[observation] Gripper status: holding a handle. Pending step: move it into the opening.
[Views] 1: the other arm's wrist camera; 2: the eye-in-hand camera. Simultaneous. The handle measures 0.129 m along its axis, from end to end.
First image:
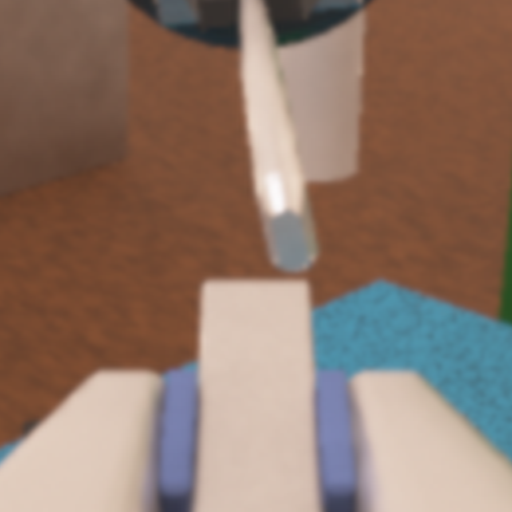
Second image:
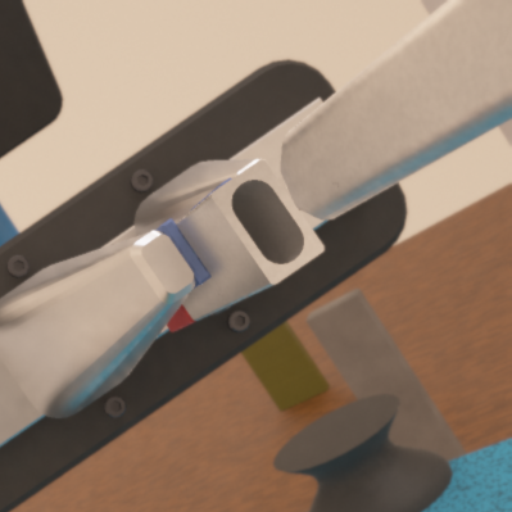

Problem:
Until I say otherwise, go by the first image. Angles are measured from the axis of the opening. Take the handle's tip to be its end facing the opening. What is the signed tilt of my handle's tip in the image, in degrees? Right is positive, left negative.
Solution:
3°
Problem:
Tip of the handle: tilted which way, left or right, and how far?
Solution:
3° to the right
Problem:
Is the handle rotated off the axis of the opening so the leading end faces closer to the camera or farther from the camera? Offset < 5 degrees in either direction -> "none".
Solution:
none
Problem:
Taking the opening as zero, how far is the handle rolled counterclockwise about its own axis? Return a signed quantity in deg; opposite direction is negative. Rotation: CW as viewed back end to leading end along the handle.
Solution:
-11
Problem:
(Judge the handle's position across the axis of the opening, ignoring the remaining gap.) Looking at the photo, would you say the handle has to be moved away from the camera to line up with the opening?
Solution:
Yes
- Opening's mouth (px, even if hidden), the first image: (256, 358)
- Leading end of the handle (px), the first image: (290, 239)
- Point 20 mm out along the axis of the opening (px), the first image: (255, 258)
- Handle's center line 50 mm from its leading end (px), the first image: (263, 72)
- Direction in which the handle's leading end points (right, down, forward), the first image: [0.05, 0.54, -0.84]
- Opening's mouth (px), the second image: (267, 221)
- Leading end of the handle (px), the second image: (298, 183)
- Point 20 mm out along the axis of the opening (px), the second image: (330, 181)
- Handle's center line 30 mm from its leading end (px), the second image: (448, 81)
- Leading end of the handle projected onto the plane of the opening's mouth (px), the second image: (239, 224)
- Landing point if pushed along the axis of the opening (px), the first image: (295, 339)
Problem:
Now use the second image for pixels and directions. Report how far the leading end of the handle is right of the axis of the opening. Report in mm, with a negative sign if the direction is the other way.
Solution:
-4
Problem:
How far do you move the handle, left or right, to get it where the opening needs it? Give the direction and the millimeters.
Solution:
4 mm right
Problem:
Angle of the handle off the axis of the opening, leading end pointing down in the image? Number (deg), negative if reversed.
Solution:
1
